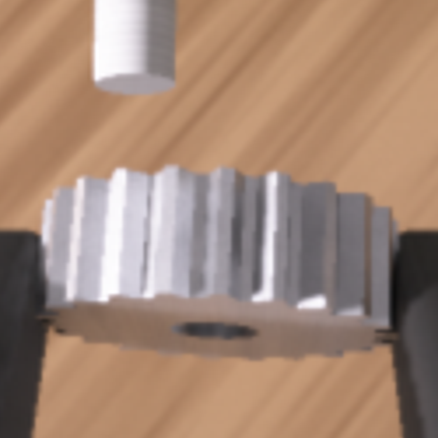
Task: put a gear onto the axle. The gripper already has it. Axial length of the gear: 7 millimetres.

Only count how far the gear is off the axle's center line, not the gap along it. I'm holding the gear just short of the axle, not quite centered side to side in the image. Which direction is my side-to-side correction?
Leftward.

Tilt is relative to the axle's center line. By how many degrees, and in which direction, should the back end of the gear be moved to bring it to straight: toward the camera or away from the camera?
5°, away from the camera

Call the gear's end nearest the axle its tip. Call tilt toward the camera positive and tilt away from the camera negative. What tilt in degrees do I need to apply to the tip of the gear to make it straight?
+5°

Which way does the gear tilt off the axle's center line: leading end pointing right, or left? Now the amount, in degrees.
Right, 3°

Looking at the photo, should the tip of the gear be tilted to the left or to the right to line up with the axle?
To the left.

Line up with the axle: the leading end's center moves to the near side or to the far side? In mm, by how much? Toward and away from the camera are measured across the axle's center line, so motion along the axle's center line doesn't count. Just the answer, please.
Near side, 5 mm

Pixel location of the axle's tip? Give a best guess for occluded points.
[134, 84]

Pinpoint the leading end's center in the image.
[221, 218]

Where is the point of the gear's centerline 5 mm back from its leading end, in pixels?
[217, 294]

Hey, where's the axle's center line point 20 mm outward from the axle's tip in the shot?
[128, 414]

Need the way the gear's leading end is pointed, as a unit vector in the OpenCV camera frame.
[0.05, -0.93, 0.35]

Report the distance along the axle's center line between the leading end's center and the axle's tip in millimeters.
8 mm

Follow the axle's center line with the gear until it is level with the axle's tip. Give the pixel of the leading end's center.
[221, 104]
